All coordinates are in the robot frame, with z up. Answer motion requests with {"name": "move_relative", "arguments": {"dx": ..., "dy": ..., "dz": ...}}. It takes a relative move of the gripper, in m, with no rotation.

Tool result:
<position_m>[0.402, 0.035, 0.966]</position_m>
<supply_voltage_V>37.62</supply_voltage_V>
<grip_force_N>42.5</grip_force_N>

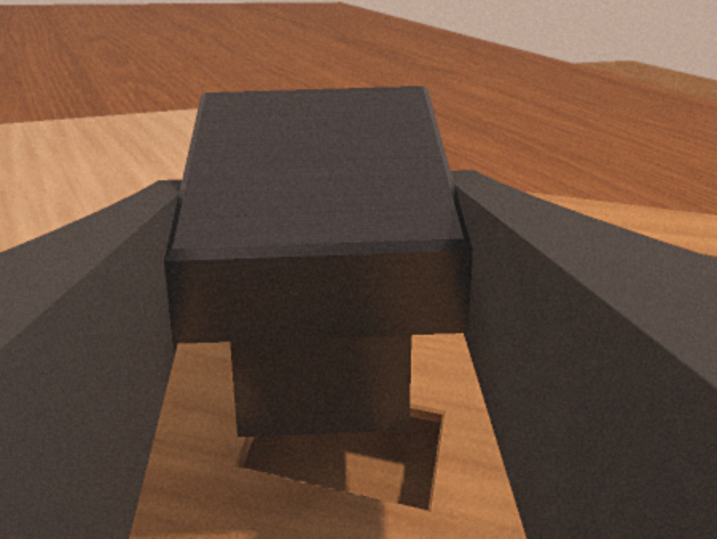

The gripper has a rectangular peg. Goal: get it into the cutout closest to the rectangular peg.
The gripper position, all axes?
[0.402, 0.035, 0.966]
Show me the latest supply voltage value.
37.62 V
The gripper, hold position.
{"name": "move_relative", "arguments": {"dx": 0.000, "dy": 0.000, "dz": 0.000}}
